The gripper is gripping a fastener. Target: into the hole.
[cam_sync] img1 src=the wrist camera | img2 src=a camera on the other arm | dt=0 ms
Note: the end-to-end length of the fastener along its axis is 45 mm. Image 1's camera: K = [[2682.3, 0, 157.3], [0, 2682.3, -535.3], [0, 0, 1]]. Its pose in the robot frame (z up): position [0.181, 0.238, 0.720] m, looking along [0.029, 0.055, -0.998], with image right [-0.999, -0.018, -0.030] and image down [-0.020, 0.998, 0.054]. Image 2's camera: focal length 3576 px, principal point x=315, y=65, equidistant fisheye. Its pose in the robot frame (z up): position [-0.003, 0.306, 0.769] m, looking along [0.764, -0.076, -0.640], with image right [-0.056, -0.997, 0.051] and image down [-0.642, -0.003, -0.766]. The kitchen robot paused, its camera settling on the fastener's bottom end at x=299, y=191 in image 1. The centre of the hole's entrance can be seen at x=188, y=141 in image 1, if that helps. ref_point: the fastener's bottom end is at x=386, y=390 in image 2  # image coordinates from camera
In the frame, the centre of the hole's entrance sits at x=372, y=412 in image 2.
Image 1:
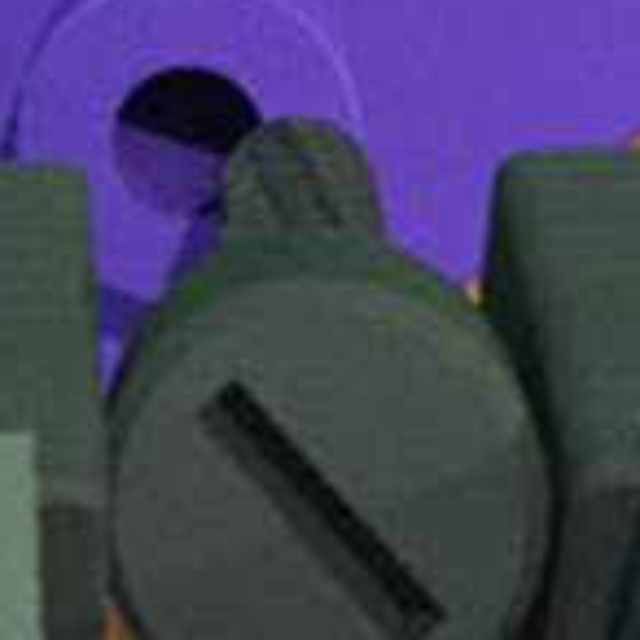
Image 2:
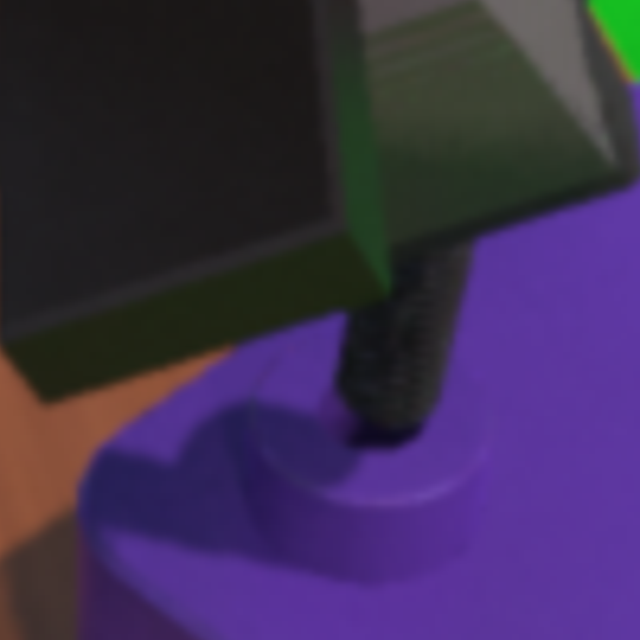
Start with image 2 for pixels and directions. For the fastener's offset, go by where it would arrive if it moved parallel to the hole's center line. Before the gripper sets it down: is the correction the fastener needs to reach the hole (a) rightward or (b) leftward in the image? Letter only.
b
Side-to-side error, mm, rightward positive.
0.9 mm
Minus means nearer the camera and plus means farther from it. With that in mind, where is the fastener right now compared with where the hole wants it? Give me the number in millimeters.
-5.6 mm
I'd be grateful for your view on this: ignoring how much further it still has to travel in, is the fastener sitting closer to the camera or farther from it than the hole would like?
closer
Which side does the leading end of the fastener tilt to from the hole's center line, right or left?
Left
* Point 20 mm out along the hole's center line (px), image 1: x=180, y=276
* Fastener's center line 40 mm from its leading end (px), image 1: x=316, y=460
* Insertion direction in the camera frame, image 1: [0.03, -0.05, 1.00]
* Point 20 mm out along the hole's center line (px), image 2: x=389, y=214
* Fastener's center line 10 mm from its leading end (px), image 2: x=408, y=288
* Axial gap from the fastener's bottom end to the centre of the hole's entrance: 8.1 mm
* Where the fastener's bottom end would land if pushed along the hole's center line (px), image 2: x=379, y=467
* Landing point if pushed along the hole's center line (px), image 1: x=295, y=142
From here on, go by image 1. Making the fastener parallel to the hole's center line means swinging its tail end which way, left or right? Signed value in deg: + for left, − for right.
0
